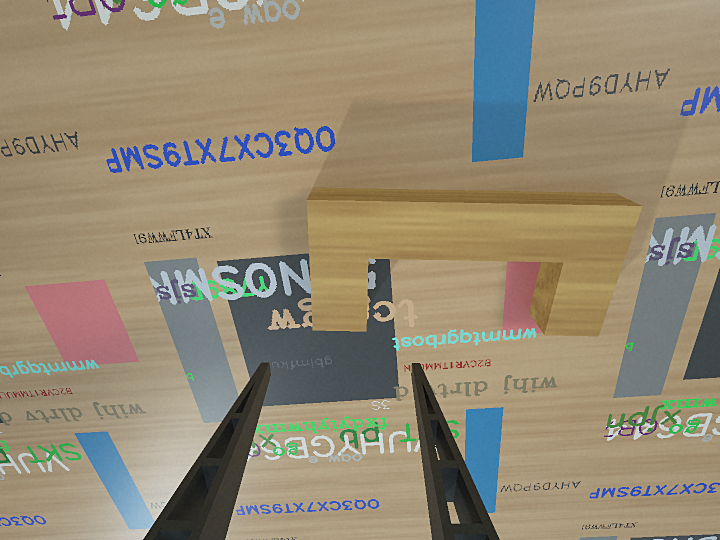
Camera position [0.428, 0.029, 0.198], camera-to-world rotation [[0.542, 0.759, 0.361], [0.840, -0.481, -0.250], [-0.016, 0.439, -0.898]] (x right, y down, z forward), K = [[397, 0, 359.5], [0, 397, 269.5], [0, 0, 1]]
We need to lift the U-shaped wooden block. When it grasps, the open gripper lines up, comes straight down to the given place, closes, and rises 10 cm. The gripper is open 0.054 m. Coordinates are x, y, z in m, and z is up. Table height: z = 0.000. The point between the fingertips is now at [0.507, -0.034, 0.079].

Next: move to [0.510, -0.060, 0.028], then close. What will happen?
The fingers miss it, and close on air.
